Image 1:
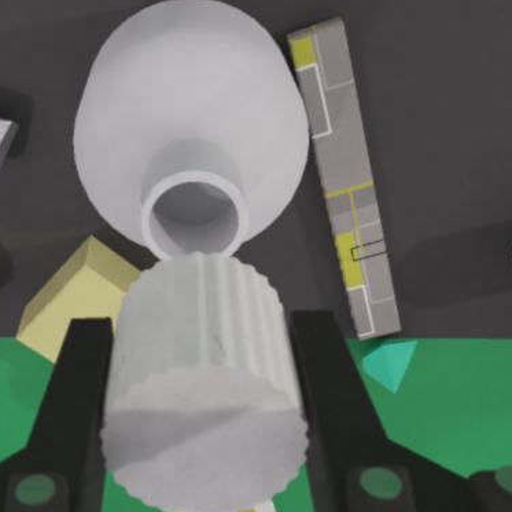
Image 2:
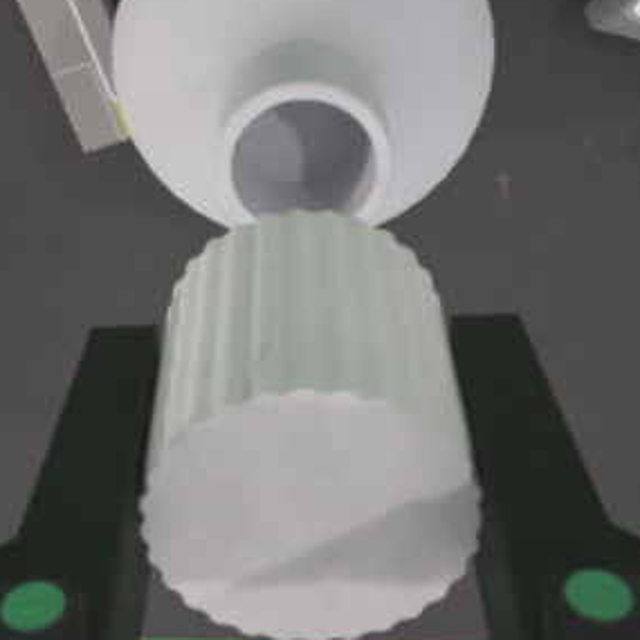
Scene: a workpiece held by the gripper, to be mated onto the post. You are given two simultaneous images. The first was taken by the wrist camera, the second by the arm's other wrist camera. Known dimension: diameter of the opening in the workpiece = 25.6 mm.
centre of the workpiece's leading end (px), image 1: (200, 325)
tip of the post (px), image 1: (193, 223)
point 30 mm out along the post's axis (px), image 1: (196, 296)
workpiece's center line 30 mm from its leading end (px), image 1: (203, 442)
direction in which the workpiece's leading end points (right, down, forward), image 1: [0.03, -0.56, 0.83]
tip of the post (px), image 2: (303, 169)
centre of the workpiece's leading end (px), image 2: (303, 329)
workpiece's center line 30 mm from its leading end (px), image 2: (310, 519)
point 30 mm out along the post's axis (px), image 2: (306, 273)
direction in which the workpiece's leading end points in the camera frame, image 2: [0.03, -0.56, 0.83]
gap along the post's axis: 41 mm
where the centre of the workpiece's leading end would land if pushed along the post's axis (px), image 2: (301, 176)
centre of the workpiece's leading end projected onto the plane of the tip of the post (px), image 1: (195, 218)

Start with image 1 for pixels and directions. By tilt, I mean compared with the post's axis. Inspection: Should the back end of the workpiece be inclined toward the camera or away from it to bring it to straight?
The back end should be inclined 2° away from the camera.

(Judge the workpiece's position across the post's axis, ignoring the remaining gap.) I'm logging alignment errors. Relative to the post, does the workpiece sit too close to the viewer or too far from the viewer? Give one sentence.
It sits too close to the viewer.

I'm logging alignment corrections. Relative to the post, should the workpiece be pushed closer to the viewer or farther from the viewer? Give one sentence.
It should be pushed farther from the viewer.
